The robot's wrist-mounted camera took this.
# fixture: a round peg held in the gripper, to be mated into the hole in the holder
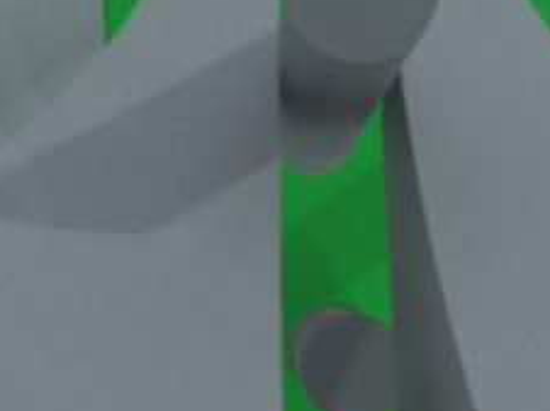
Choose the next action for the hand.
It's lined up and straight, so push it straight in.

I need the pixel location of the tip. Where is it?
(318, 115)

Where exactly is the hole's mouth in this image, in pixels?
(313, 128)

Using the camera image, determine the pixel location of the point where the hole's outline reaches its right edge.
(357, 128)

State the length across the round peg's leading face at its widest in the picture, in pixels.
89 px

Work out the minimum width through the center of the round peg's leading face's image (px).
87 px

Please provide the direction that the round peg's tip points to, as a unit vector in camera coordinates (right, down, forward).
[-0.02, 0.25, 0.97]

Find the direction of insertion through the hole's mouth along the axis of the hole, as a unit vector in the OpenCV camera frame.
[-0.02, 0.25, 0.97]

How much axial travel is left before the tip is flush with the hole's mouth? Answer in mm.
Unclear when looking along the axis: roughly 0 to 13 mm. A side view would settle it.

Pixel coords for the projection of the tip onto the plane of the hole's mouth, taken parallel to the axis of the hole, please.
(314, 128)

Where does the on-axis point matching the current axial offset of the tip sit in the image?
(317, 115)
